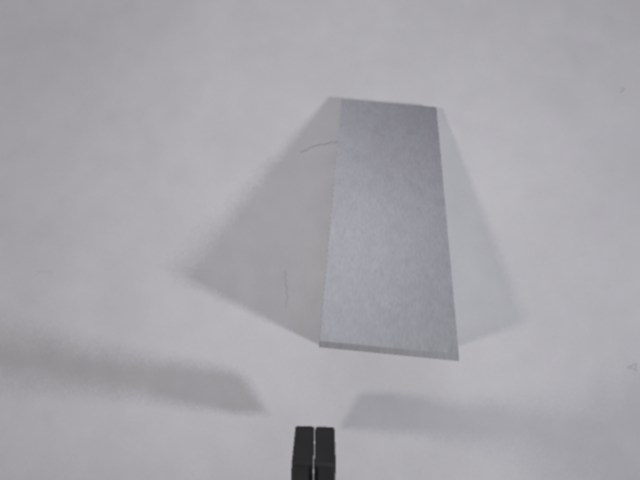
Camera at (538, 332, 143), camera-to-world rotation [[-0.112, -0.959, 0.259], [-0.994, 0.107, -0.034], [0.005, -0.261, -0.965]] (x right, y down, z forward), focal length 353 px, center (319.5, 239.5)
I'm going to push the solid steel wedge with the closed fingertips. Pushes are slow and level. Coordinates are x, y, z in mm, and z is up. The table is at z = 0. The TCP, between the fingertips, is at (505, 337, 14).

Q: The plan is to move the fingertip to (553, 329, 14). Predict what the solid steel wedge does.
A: It slides, and turns clockwise by about 10° (seen from above).
